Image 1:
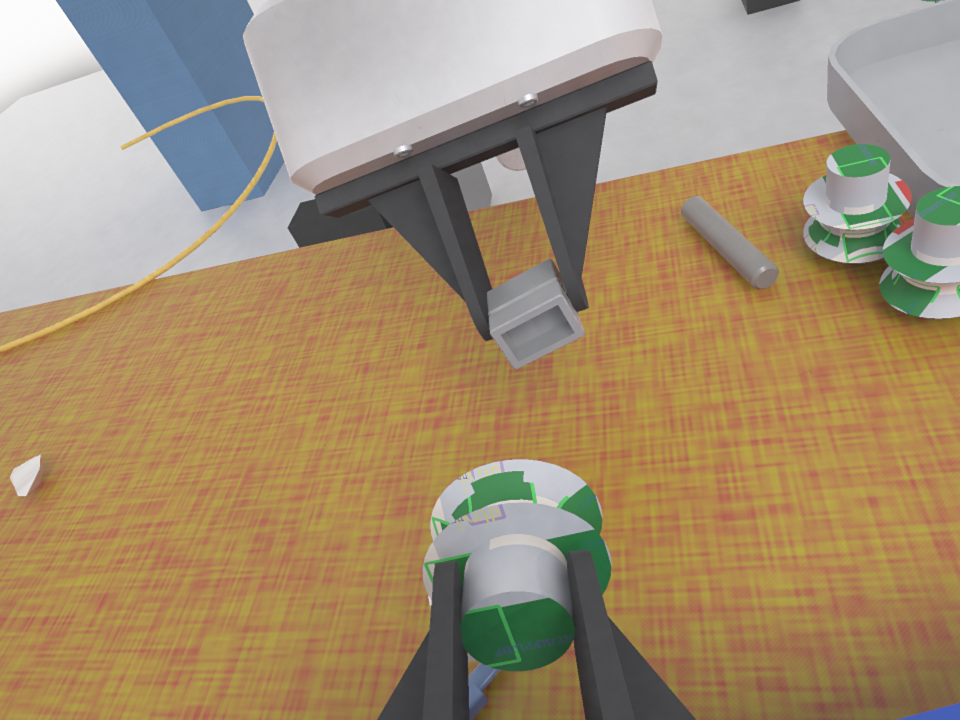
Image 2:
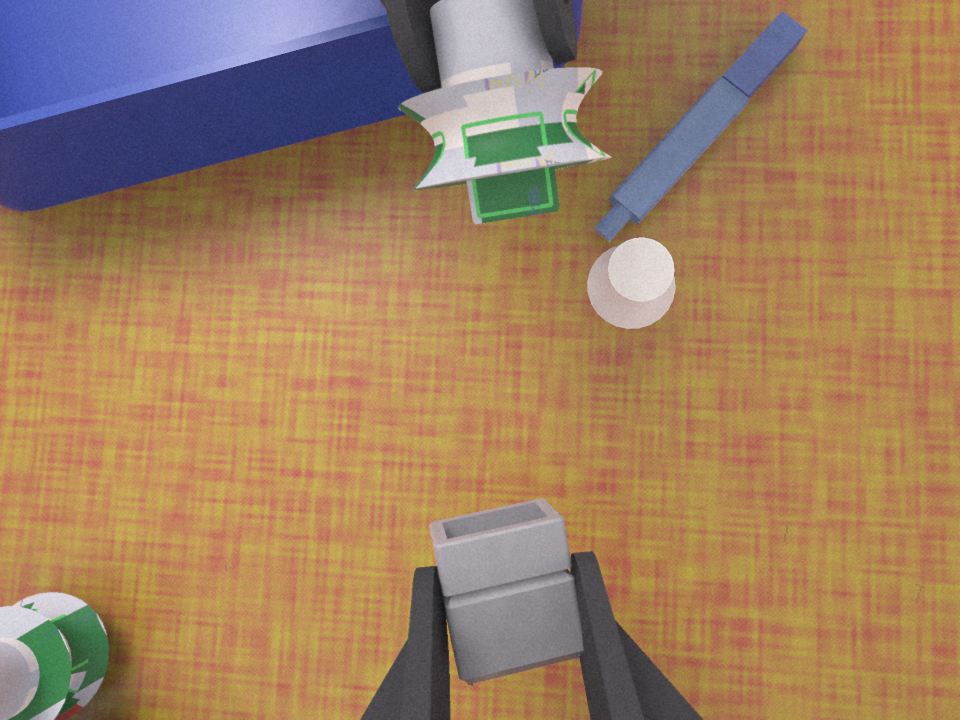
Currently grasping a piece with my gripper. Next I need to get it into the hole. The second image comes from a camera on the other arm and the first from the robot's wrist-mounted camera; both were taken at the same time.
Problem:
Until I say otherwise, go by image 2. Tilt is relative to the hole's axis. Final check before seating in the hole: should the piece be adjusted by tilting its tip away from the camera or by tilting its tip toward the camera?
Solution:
It should be adjusted by tilting its tip 9° toward the camera.
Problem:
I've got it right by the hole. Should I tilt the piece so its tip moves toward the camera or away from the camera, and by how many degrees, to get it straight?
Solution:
Tip toward the camera, 9°
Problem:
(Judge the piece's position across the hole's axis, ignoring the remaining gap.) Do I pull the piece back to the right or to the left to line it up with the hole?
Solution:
left
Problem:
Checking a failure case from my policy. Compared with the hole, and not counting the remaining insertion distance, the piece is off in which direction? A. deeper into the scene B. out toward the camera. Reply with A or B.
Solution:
A
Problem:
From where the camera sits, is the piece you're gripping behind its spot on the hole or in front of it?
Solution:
Behind
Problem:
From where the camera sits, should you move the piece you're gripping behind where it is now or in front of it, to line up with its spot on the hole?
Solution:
In front
